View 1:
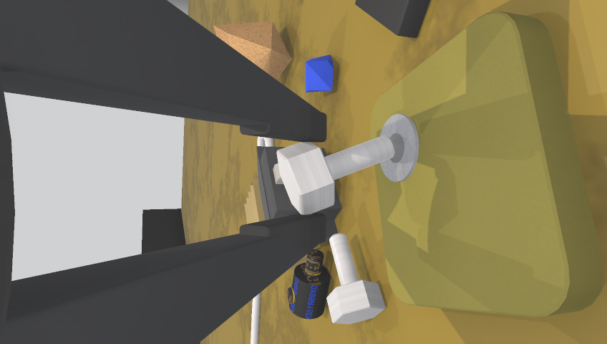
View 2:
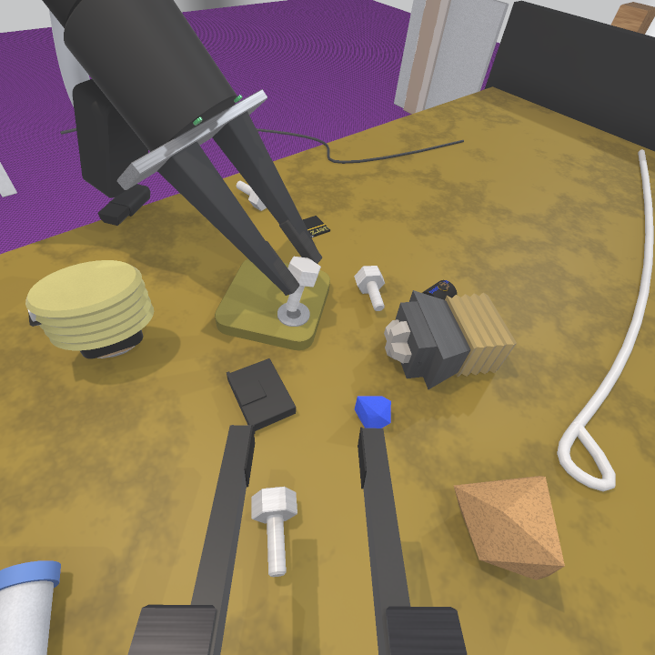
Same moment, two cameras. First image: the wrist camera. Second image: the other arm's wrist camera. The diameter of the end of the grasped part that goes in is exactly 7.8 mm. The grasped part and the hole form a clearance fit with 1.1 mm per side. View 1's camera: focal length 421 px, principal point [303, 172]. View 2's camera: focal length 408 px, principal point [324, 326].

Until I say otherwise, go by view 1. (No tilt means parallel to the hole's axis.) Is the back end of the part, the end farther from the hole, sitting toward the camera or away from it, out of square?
Away from it
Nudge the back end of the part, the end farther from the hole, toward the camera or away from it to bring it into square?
Toward the camera
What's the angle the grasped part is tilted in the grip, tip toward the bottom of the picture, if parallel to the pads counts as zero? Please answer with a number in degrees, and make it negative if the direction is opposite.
-20
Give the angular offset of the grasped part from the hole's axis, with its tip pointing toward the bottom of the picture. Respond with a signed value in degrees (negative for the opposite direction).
-20
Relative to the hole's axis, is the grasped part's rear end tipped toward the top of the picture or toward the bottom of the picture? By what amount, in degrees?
Down, 20°
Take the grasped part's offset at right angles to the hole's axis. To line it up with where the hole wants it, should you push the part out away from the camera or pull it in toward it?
Push out
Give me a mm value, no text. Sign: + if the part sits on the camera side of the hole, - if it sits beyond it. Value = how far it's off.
2
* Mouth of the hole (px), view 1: [395, 147]
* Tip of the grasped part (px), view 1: [390, 145]
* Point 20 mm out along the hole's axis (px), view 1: [340, 146]
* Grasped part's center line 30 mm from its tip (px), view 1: [305, 177]
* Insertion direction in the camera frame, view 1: [0.94, 0.00, 0.35]
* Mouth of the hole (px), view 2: [293, 313]
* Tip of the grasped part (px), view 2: [290, 309]
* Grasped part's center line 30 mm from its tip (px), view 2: [303, 271]
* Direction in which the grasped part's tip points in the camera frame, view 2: [-0.31, 0.79, 0.53]
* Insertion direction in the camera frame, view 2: [-0.07, 0.65, 0.76]
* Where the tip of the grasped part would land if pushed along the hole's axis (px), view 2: [290, 312]
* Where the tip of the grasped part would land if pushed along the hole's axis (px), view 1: [399, 145]
